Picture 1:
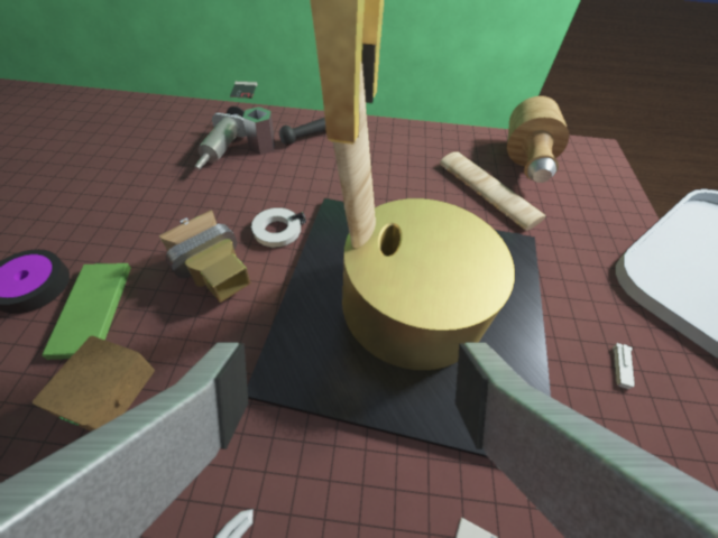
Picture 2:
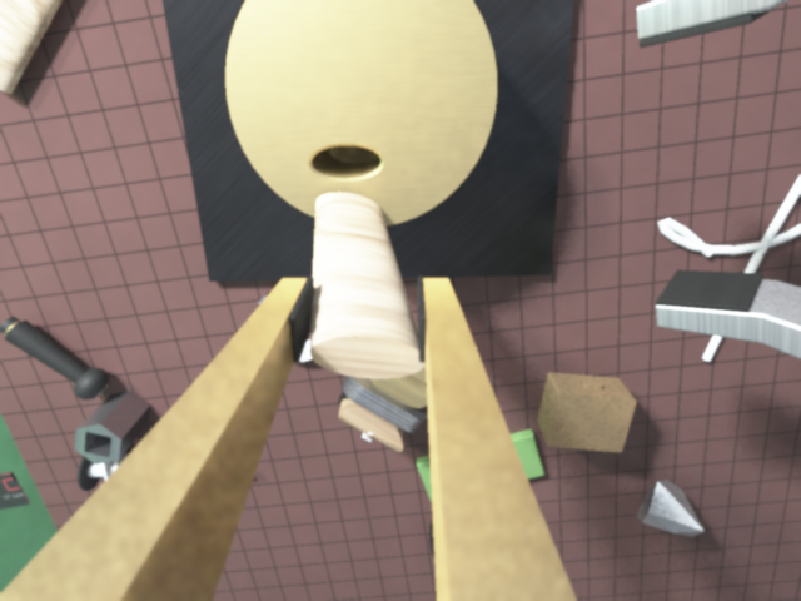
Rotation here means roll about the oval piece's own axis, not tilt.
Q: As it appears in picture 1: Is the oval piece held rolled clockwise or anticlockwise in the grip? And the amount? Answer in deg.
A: 12.5° clockwise
